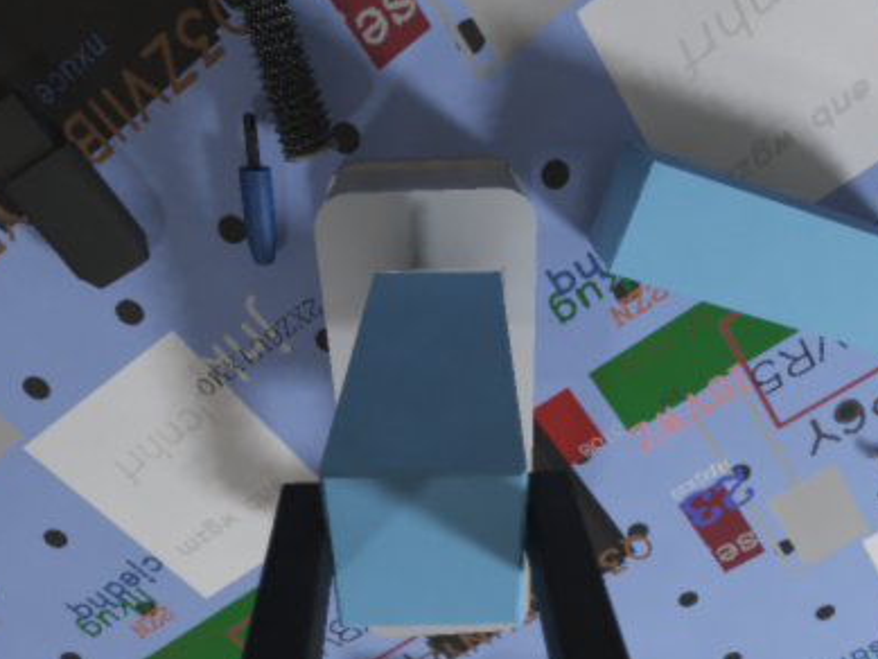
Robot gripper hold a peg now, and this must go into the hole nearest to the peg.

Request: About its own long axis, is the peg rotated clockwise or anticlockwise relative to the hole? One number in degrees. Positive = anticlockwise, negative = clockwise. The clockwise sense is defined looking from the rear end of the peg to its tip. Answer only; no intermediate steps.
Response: -1
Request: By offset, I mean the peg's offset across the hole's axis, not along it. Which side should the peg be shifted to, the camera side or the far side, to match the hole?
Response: The far side, 4.7 mm.
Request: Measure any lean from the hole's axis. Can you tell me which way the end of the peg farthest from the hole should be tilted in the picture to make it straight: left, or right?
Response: Right
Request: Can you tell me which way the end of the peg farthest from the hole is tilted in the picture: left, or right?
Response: Left
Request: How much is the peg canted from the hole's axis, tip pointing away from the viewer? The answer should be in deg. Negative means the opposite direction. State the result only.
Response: 0
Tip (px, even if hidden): [439, 330]
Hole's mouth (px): [443, 329]
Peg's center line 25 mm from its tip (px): [437, 372]
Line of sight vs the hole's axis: 22 deg
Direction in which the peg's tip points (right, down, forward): [-0.02, -0.54, 0.84]
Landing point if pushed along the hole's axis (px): [438, 312]
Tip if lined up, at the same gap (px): [445, 347]
